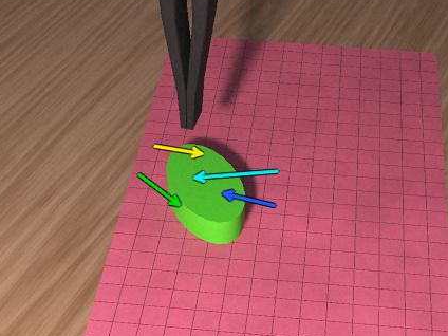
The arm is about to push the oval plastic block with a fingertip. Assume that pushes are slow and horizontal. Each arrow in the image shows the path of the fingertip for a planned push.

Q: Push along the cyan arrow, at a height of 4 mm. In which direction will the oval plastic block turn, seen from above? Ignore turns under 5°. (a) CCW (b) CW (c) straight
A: a
